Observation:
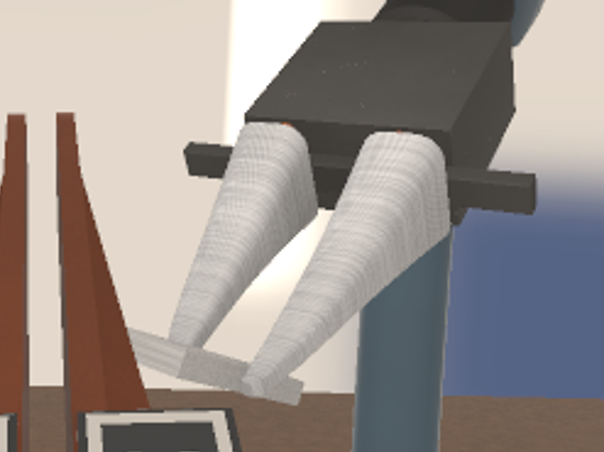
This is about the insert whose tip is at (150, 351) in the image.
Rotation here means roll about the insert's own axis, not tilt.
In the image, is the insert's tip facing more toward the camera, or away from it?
Toward

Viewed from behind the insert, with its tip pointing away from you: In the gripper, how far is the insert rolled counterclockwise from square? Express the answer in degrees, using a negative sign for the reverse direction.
6
